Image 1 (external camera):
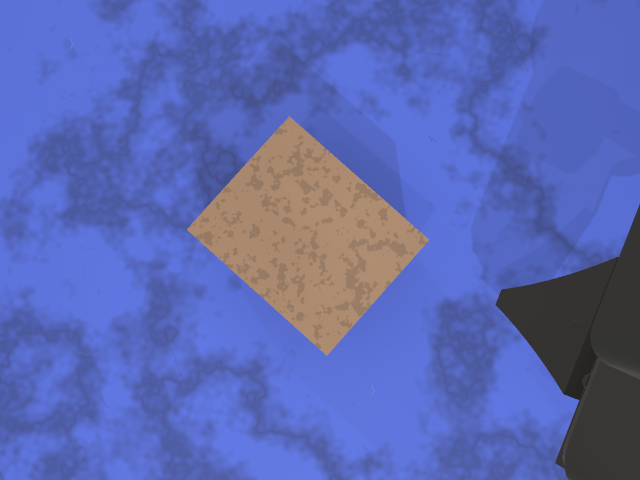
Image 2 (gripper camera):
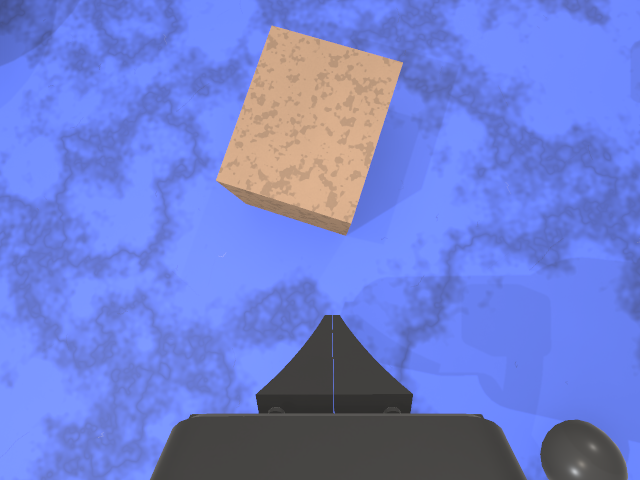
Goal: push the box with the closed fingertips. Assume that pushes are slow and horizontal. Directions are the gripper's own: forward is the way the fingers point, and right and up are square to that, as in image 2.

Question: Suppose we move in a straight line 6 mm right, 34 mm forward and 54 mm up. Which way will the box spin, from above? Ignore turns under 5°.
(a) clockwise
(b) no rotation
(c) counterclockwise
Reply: c

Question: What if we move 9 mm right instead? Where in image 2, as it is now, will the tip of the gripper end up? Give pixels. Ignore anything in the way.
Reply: [352, 326]

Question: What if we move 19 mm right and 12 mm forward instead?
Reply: [370, 309]
